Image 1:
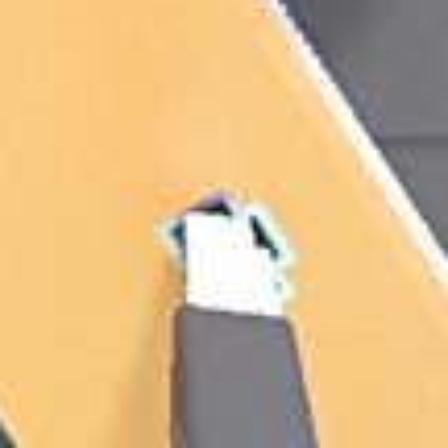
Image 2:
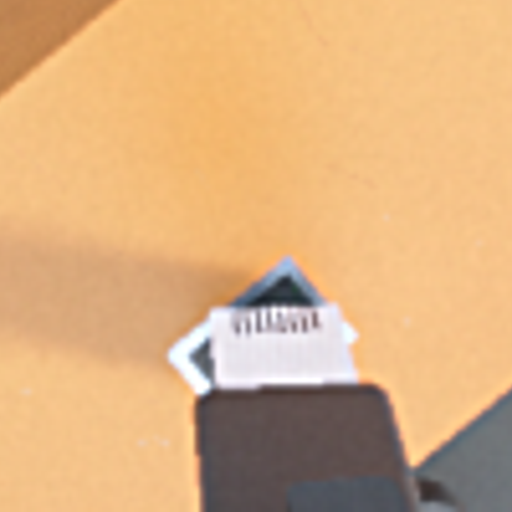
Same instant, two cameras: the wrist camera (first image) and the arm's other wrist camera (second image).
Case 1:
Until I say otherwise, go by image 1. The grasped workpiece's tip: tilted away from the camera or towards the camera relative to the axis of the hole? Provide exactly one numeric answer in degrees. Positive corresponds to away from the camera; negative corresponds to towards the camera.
-2
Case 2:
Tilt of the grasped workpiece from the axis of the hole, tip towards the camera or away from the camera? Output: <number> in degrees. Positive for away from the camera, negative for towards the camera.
-2
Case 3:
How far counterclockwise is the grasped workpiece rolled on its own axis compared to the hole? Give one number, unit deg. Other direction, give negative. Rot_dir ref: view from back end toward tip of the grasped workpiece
-34
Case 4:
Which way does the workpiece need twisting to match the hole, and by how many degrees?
Counterclockwise, 34°
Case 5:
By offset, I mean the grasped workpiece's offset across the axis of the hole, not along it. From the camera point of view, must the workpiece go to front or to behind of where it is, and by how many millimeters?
To behind, 2 mm
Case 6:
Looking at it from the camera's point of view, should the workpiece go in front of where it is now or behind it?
behind
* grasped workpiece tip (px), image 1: (215,265)
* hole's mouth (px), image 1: (224,260)
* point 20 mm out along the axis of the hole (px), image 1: (264,405)
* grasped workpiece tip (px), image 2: (277,345)
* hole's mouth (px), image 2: (261,345)
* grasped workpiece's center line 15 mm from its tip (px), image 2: (297,457)
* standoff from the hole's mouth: 2 mm
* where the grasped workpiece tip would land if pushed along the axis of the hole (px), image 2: (272,327)
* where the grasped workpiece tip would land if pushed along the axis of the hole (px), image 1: (211,249)
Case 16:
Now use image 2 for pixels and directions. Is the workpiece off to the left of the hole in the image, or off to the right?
It's off to the right.
